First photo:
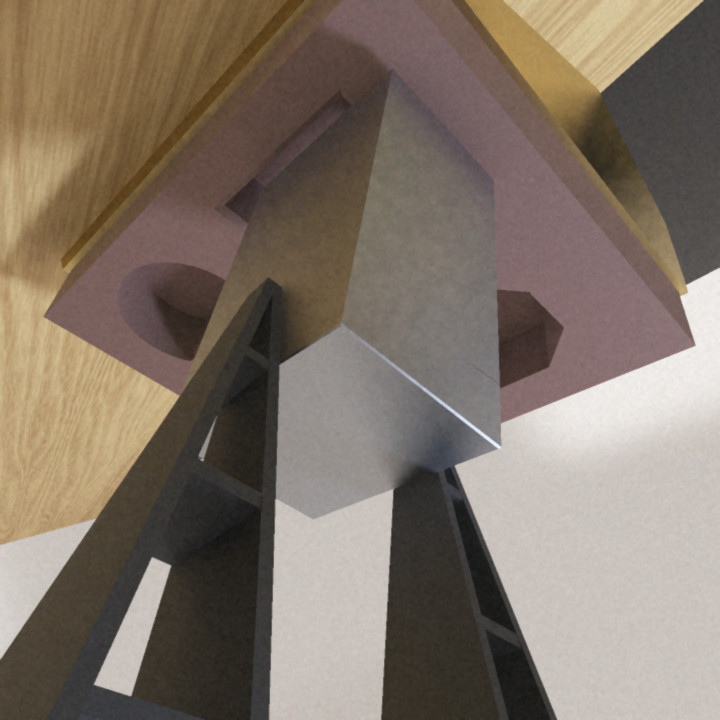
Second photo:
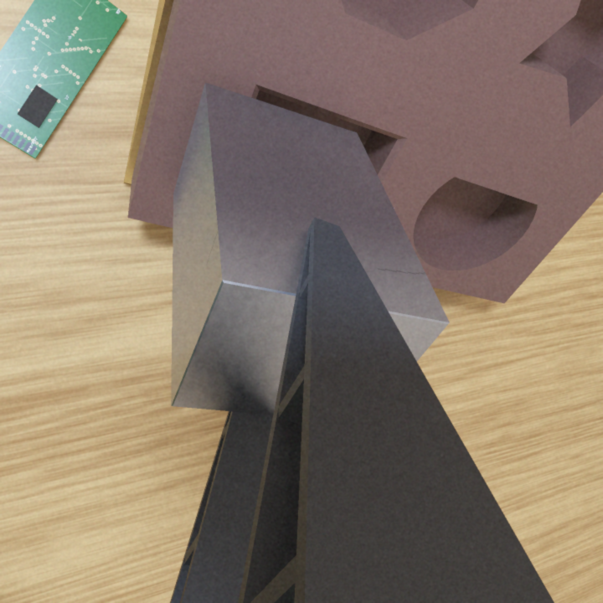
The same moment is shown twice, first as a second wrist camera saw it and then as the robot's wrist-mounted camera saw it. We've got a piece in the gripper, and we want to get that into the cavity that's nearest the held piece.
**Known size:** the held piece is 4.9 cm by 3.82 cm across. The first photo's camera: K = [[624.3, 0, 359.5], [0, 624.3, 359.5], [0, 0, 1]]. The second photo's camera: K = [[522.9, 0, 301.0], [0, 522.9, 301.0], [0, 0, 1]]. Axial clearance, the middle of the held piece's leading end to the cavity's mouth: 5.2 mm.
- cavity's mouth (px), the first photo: [329, 205]
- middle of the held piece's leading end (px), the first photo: [374, 184]
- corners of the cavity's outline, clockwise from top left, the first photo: [222, 208], [340, 99], [442, 202], [320, 286]
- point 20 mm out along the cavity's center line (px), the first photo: [319, 251]
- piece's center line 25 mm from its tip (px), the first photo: [362, 242]
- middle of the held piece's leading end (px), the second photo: [263, 163]
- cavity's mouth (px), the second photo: [309, 171]
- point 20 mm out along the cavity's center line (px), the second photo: [320, 204]
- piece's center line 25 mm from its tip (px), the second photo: [273, 208]
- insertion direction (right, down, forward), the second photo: [-0.17, -0.69, 0.71]
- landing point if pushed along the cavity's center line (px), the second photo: [261, 155]
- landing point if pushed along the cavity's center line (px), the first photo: [375, 172]
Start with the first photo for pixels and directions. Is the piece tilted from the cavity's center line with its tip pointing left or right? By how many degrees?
right, 1.1 deg
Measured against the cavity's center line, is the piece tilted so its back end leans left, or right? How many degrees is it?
left, 1.1 deg
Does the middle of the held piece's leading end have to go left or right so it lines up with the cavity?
left
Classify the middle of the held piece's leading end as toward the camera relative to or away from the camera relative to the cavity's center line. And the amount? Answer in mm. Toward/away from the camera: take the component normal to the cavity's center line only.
toward, 13.9 mm
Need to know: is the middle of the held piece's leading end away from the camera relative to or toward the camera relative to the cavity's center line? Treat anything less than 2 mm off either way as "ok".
toward
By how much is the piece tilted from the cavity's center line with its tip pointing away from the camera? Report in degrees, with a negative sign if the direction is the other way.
+0.9
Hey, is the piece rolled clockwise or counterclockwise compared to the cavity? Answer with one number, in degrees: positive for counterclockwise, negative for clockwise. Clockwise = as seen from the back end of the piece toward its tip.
+0.7
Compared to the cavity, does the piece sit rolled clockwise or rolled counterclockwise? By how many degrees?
counterclockwise, 0.7 deg
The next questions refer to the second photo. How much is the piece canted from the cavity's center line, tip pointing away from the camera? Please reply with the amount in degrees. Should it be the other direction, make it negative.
-1.1
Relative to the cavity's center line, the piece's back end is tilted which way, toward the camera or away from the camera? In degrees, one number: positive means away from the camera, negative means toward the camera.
+1.1
